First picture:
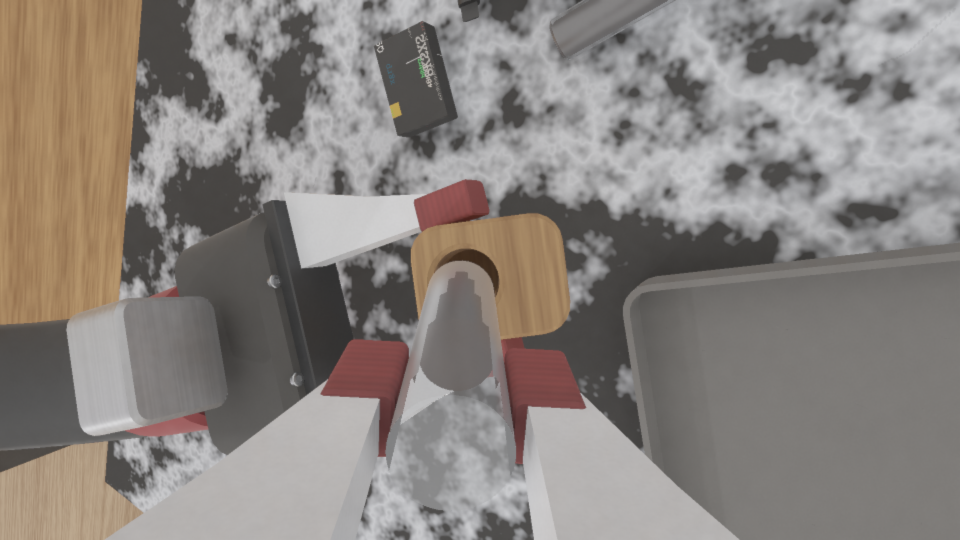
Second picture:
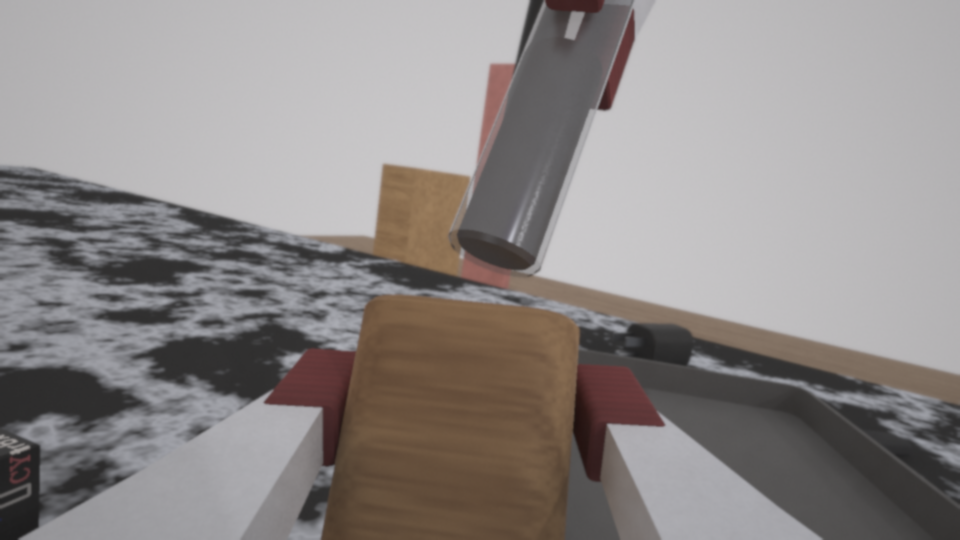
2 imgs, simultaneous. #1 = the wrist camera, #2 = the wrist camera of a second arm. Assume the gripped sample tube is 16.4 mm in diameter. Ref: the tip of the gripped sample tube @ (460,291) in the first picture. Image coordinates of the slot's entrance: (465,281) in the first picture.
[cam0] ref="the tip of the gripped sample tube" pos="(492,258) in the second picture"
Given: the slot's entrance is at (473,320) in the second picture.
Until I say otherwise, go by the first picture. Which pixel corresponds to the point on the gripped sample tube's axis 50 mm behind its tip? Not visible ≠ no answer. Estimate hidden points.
(455,379)

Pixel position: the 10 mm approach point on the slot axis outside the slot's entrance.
(463,283)

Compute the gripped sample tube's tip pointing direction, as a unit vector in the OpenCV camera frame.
[-0.02, -0.25, 0.97]

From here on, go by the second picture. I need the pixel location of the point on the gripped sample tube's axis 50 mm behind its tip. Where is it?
(581,24)

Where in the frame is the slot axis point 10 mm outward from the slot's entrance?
(481,262)

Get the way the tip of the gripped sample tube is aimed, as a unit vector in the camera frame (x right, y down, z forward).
[-0.35, 0.90, -0.27]

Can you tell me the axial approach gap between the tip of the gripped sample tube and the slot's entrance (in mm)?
10.6 mm

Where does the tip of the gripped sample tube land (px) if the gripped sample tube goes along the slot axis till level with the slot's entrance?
(484,320)

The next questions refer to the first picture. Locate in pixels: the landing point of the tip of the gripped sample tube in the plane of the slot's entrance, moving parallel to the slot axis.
(463,289)

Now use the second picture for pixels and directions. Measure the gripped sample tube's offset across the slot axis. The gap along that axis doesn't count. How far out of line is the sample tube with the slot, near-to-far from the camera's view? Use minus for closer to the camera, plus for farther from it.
-1.1 mm

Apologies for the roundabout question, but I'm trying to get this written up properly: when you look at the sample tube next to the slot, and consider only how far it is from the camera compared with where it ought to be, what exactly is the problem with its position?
It's too close to the camera

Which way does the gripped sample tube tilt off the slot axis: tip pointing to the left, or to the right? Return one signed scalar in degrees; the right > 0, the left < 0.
-13.2

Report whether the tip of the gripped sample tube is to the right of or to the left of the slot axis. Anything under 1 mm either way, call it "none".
right

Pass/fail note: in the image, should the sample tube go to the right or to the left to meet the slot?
To the left
